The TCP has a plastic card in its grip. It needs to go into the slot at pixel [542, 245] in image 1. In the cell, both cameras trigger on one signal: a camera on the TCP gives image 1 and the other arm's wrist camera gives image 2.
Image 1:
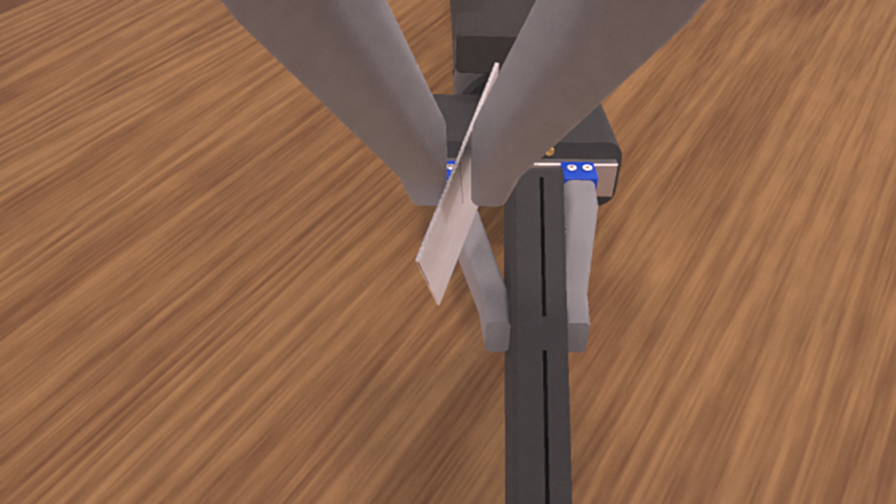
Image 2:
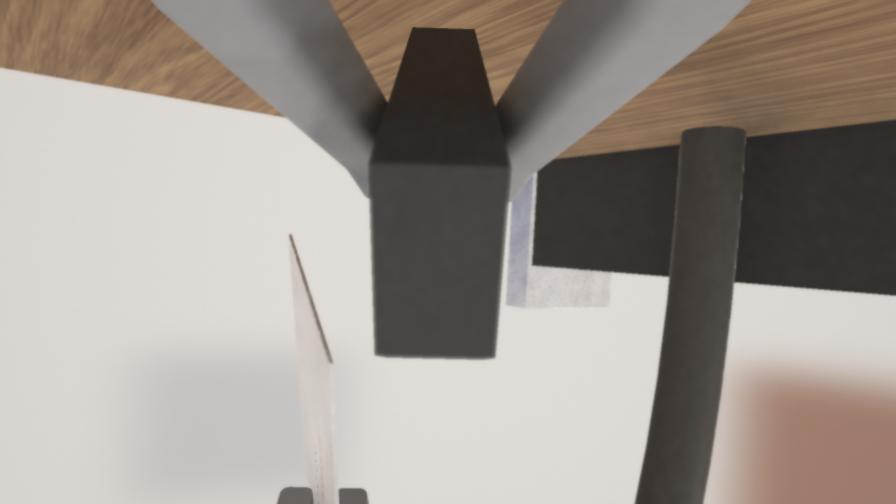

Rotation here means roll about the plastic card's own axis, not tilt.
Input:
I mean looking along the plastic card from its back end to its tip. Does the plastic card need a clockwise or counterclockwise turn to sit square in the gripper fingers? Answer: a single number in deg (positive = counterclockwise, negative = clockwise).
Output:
20

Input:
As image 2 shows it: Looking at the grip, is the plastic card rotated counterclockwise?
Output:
yes

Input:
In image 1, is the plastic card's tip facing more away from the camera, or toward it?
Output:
away

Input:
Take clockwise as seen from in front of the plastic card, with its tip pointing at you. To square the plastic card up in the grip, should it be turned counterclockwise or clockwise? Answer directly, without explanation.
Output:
clockwise
